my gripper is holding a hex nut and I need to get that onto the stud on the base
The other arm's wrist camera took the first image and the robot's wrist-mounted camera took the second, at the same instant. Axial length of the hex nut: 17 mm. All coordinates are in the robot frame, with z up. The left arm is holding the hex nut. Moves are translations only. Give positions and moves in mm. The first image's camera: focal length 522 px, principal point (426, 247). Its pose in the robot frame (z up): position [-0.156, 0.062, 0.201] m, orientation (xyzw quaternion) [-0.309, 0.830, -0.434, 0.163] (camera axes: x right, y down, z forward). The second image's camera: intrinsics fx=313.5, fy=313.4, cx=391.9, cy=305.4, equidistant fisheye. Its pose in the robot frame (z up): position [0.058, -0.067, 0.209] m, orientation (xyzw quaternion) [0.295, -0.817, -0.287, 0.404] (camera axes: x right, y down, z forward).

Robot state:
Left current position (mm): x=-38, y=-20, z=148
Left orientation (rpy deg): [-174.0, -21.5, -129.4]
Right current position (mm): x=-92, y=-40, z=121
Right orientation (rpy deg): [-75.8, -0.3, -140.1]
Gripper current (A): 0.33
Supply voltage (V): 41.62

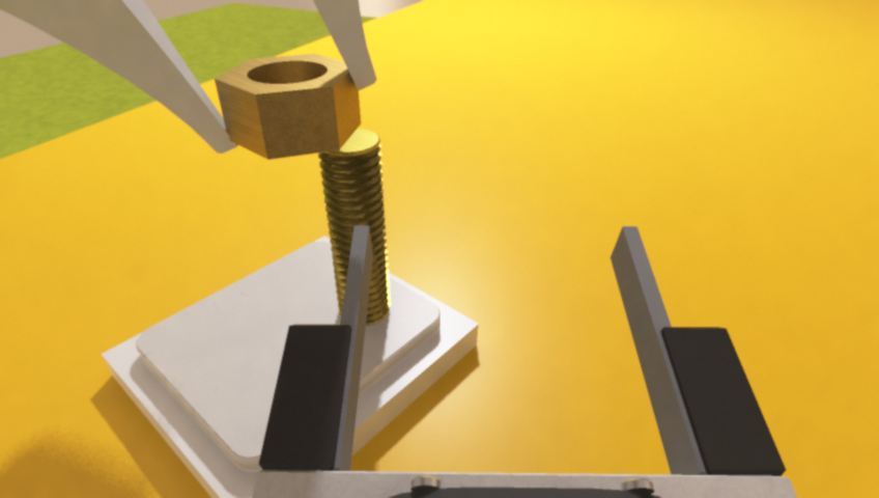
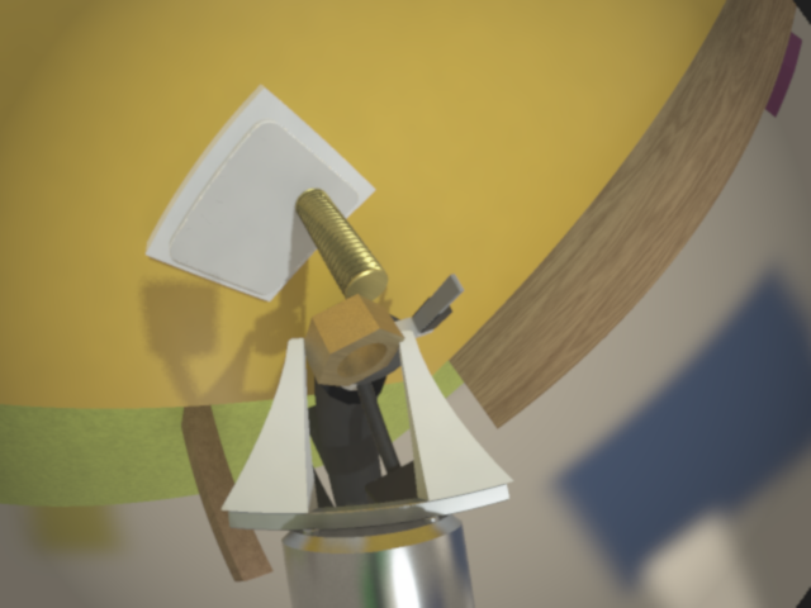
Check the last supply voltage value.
41.62 V
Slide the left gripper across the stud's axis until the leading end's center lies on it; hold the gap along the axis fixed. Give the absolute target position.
x=-40, y=-37, z=148
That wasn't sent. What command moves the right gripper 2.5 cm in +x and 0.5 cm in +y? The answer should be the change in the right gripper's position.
x=25, y=5, z=0
